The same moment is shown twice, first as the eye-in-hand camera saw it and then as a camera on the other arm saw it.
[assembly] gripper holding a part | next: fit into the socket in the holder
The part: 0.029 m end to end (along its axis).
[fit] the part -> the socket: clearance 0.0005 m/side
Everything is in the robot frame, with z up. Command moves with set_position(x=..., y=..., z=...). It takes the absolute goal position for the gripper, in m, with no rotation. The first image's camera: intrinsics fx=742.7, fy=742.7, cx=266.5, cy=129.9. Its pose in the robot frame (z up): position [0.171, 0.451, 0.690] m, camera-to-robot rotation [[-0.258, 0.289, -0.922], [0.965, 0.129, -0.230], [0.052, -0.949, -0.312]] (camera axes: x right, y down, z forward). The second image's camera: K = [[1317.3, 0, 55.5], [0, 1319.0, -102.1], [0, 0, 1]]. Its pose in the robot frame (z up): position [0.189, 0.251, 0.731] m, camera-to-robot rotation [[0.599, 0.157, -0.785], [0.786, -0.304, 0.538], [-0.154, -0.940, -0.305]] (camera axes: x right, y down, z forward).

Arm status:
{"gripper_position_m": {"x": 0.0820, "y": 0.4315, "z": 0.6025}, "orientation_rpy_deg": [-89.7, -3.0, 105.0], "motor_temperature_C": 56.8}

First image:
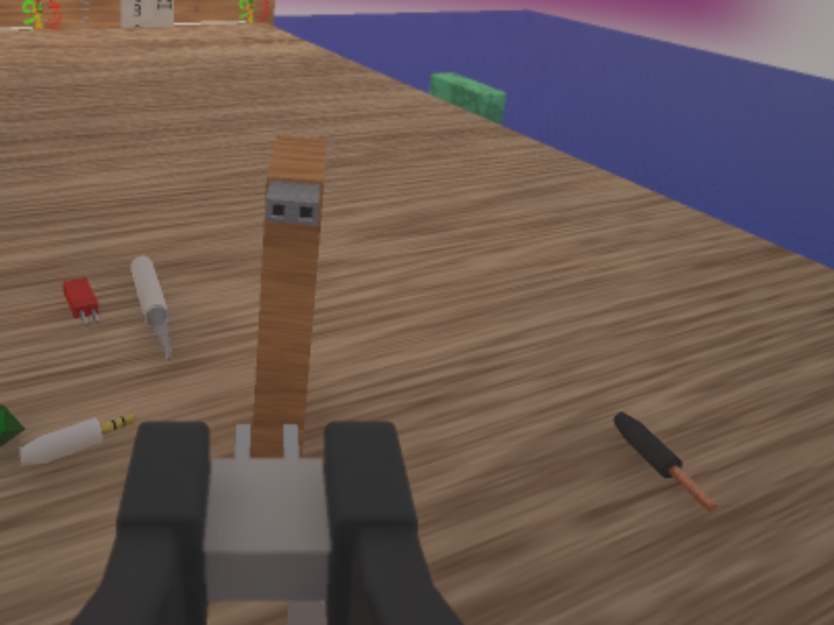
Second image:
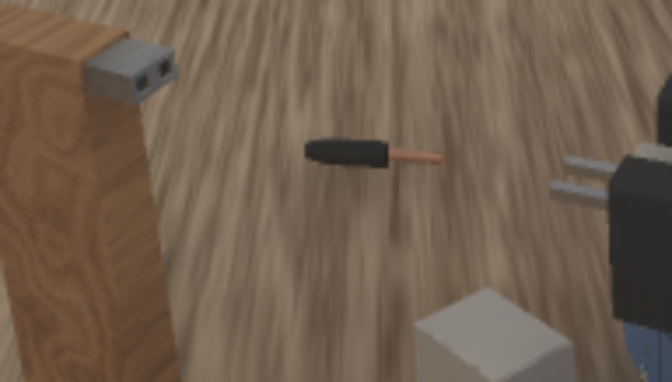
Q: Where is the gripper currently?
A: {"x": 0.0820, "y": 0.4315, "z": 0.6025}
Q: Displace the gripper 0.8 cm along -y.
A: set_position(x=0.0820, y=0.4235, z=0.6025)
